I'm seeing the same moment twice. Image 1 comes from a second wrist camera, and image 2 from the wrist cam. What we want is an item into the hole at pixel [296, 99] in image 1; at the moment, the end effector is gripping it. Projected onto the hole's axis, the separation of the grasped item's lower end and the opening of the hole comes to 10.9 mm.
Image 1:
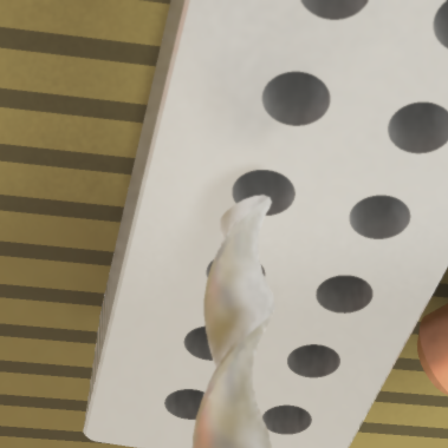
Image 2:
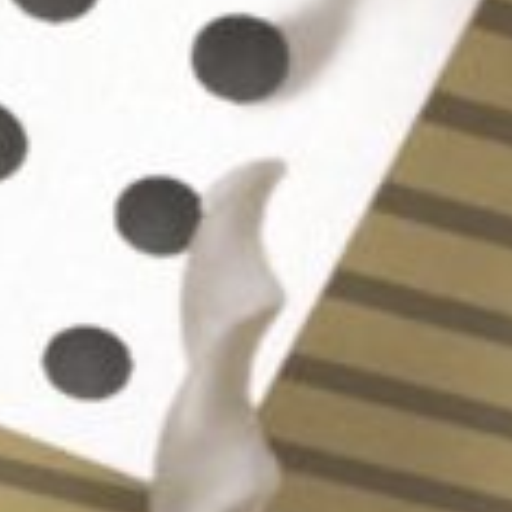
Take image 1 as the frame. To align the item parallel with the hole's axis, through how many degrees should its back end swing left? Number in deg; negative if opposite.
0
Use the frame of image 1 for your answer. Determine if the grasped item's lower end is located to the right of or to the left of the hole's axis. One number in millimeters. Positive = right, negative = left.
-6
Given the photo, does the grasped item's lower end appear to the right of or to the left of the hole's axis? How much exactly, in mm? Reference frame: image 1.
left, 6 mm
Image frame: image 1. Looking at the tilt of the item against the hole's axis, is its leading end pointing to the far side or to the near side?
far side
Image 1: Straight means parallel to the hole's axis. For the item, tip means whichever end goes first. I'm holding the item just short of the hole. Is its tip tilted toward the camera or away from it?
Away from the camera.
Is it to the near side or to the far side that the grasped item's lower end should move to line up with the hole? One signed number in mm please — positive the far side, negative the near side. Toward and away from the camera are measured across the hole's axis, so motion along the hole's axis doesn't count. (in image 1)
-11
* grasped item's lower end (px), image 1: (244, 213)
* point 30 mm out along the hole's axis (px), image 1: (295, 263)
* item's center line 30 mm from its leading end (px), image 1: (235, 386)
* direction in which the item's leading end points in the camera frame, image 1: [-0.03, -0.75, 0.66]
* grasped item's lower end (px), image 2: (245, 183)
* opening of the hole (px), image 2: (160, 216)
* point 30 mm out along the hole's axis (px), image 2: (127, 396)
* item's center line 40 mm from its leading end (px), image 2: (216, 473)
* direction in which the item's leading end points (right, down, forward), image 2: [-0.02, -0.49, 0.87]
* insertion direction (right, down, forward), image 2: [-0.03, -0.46, 0.89]
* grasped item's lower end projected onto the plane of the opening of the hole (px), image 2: (251, 127)
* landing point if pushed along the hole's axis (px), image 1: (247, 158)
